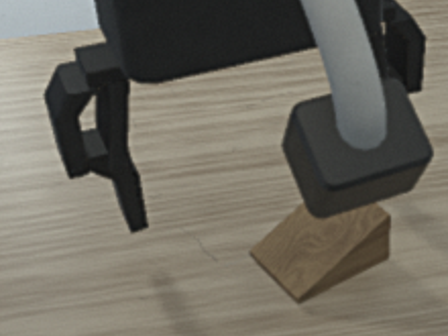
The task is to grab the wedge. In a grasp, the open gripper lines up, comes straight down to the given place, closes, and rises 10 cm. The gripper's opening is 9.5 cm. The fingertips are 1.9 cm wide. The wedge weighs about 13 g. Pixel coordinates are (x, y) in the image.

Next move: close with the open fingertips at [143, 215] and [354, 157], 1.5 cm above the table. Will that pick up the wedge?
No.
